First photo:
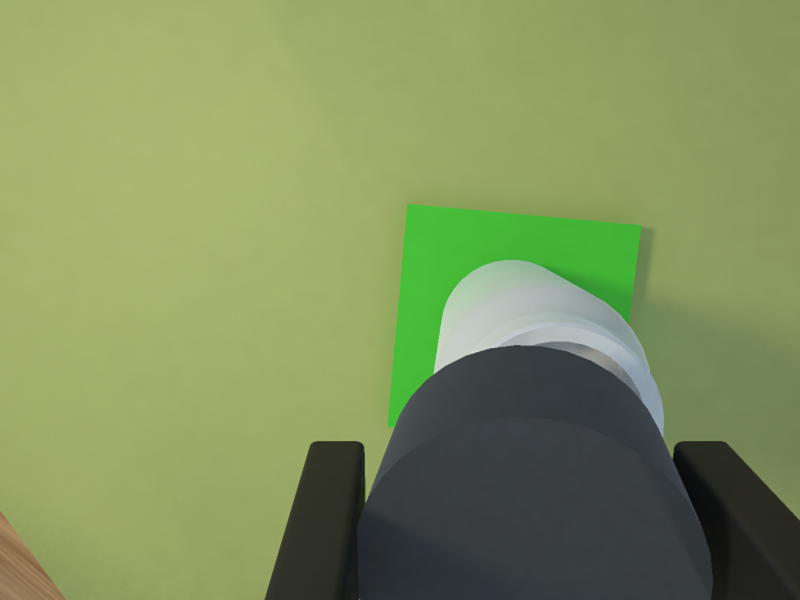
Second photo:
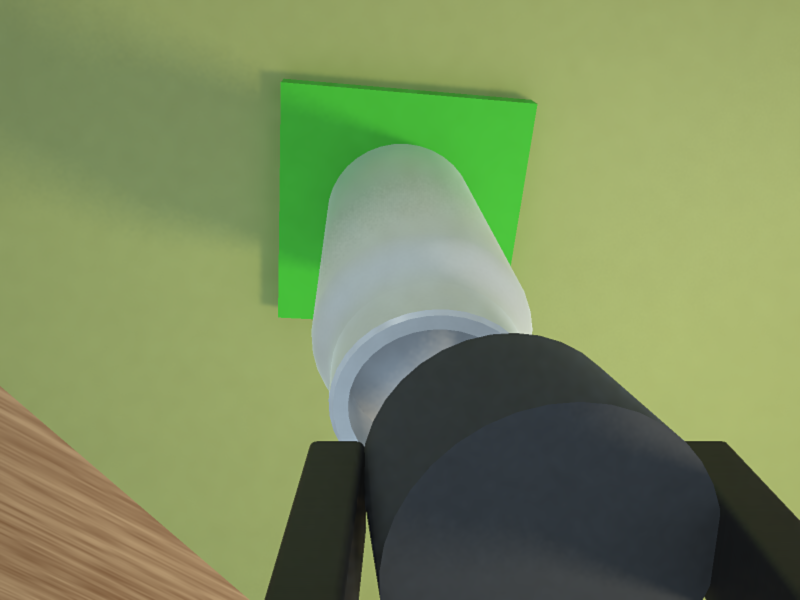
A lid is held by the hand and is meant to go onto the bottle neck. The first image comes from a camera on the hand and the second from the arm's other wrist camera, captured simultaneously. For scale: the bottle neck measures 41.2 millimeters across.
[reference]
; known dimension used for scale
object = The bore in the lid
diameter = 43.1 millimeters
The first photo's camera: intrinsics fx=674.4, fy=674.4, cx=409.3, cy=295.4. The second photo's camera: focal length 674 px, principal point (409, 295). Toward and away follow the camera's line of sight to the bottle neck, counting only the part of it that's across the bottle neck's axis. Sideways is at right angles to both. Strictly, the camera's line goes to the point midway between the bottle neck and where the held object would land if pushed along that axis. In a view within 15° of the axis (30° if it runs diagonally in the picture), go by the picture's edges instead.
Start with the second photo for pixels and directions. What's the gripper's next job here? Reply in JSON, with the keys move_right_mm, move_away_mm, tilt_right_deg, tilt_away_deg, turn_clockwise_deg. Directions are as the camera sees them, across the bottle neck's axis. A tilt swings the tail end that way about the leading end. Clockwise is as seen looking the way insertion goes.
{"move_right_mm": -8.9, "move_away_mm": 0.1, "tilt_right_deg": -7, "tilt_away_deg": 8, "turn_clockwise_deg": 0}
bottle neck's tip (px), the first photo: (557, 426)
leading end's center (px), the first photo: (523, 474)
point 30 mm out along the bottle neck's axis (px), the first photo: (587, 486)
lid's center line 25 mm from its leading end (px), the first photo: (525, 572)
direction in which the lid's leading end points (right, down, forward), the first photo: [0.15, -0.27, 0.95]
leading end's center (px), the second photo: (499, 463)
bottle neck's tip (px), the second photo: (435, 406)
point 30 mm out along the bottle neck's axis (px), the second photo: (455, 516)
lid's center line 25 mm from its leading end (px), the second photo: (552, 559)
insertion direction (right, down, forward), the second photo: [-0.07, -0.42, 0.91]
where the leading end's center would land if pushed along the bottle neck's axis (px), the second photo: (479, 395)
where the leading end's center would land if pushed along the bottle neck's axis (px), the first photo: (513, 435)
